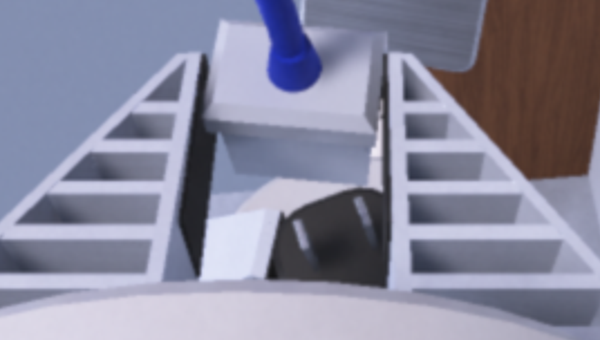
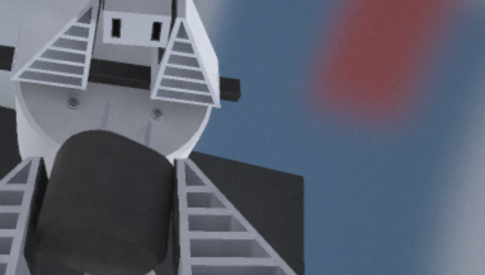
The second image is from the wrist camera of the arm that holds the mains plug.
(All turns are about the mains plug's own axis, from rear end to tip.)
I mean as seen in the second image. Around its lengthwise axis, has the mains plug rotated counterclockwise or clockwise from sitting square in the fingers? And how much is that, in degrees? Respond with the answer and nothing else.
30 degrees clockwise
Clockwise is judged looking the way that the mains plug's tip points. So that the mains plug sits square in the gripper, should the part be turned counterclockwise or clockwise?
counterclockwise
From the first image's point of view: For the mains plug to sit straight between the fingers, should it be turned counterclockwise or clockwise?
clockwise
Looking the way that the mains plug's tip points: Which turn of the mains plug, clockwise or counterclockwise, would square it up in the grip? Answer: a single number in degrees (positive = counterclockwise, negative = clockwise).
30
